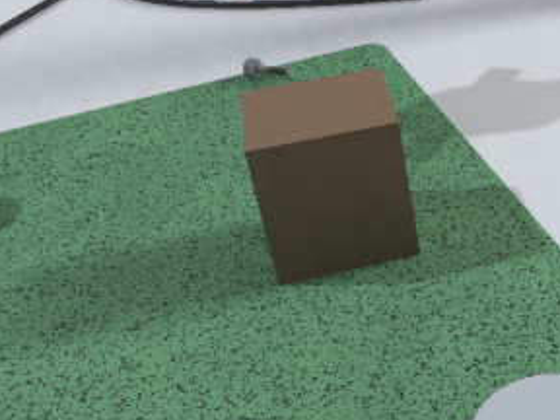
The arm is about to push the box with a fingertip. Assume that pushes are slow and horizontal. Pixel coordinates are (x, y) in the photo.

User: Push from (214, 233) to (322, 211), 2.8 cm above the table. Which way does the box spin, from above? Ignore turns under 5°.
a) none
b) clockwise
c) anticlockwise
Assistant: c

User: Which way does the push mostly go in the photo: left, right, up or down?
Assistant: right
